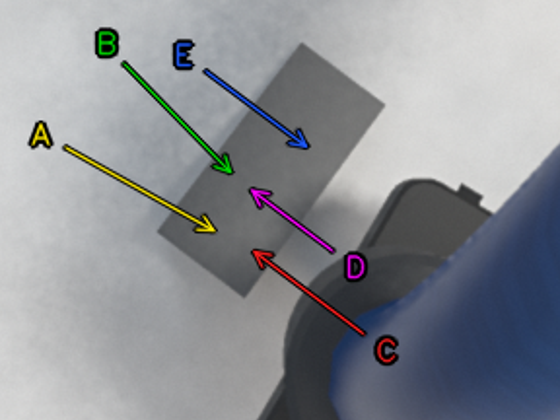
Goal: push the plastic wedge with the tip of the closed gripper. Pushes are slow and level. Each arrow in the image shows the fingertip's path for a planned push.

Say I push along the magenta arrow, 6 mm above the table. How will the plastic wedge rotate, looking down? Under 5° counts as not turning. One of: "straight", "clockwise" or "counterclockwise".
straight
